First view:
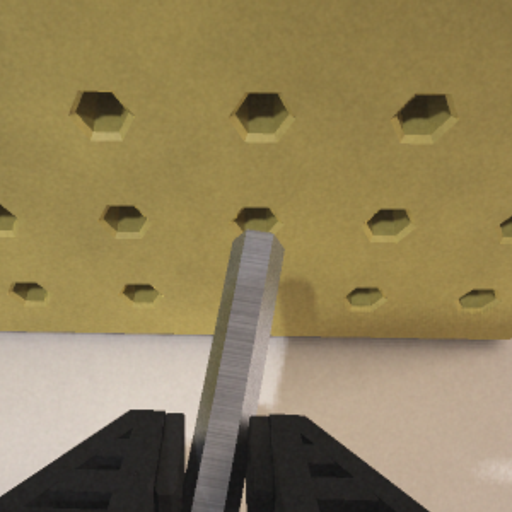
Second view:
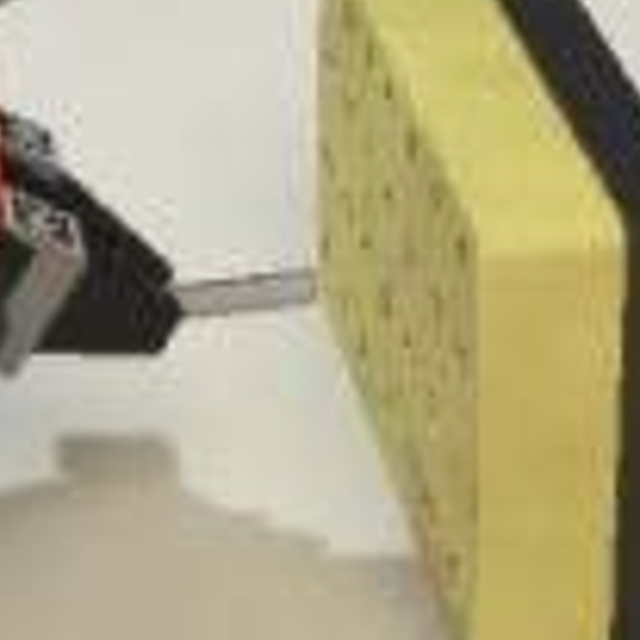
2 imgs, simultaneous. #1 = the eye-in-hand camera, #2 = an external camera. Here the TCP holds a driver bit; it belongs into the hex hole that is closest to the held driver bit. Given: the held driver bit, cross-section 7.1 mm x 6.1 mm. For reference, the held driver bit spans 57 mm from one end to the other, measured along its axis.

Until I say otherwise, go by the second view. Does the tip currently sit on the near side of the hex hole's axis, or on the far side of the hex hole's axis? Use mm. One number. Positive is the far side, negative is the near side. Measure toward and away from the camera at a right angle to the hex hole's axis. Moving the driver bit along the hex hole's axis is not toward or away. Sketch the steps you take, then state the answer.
The second view: tip at (315, 285), hex hole at (410, 254)
The first view: tip at (259, 242), hex hole at (262, 118)
Let g be the gap along the axis, d the offset away from the second view's camera, and s the offset downward in the second view
s ≈ 4.2 mm
In the second view it looks 18.0 mm out along the axis: 0.98 g + 0.18 d = 18.0
In the first view it looks -0.4 mm across the axis (right is positive): -0.92 d + 0.4 s = -0.4
Solving: g = 18.0 mm, d = 2.3 mm
Final answer: +2.3
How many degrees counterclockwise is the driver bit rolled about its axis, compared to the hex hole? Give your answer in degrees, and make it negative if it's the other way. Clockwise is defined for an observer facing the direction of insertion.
-2
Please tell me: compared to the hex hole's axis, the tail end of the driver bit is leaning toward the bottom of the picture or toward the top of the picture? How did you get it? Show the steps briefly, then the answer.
Tip at (315, 285)
20 mm back along its center line: (208, 299)
If it were straight, that would be at (208, 294)
The difference has a component of 4.4 px toward the bottom of the picture
At about 5.42 px/mm, that's 4.4 / 5.42 = 0.8 mm
Its tail end leans asin(0.8 / 20) = 2° that way, so its tip points toward the top of the picture
Final answer: down
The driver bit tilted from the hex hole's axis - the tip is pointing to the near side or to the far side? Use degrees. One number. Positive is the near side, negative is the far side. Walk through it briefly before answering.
If it were straight, the driver bit would be seen about 81° from end-on
It's seen about 92° from end-on
Its tail end leans 92 - 81 = 11° to the far side, so its tip points to the near side
Final answer: +11
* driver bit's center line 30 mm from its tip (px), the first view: (218, 457)
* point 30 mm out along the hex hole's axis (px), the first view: (262, 295)
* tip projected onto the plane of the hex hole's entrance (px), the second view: (409, 277)
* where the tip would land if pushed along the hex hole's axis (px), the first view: (259, 146)
